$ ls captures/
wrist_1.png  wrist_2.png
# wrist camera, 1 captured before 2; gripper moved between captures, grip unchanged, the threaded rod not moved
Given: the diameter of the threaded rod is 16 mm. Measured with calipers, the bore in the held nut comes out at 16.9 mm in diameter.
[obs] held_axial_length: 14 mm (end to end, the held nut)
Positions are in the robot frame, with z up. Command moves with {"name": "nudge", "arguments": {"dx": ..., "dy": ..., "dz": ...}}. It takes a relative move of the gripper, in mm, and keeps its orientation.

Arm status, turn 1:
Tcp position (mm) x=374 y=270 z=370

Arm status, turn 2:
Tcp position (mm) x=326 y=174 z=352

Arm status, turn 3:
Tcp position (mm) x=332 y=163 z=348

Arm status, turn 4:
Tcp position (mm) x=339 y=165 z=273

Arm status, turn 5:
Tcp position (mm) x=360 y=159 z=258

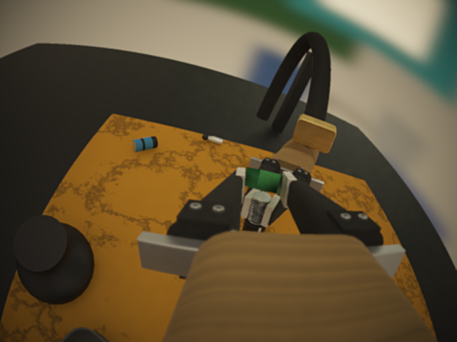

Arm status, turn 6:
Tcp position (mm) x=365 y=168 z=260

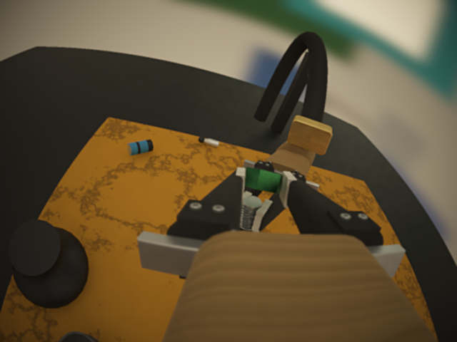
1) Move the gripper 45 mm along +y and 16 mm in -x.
{"name": "nudge", "arguments": {"dx": -16, "dy": 45, "dz": 0}}
